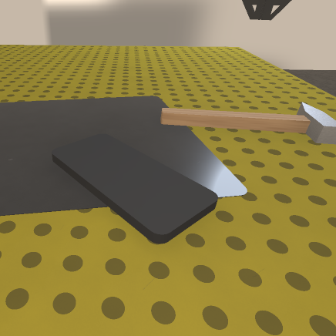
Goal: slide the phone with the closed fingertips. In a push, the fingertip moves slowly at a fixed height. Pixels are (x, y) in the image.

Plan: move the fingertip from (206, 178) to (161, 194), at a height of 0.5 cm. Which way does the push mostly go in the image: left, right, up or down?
left

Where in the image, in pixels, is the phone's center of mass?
(124, 174)

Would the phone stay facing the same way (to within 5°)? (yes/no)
no
